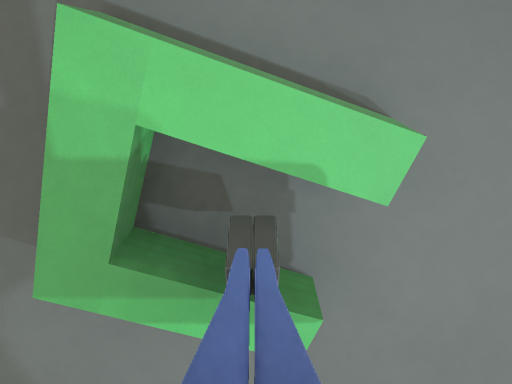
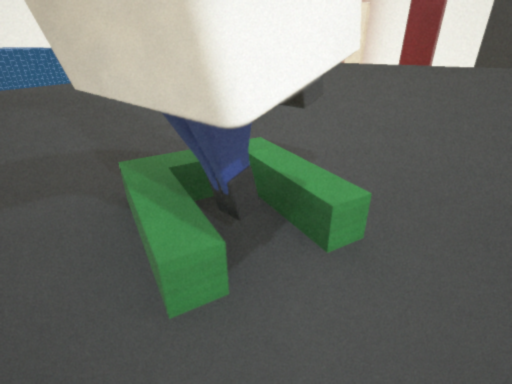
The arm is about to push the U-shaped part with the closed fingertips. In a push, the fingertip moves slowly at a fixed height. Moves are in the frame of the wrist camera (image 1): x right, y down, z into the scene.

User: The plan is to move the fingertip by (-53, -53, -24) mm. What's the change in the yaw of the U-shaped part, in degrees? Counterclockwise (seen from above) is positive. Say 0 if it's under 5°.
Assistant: 14

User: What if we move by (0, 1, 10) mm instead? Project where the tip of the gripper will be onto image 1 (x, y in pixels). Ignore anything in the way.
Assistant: (253, 229)

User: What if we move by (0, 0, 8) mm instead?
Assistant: (253, 227)

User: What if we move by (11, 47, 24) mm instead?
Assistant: (279, 330)
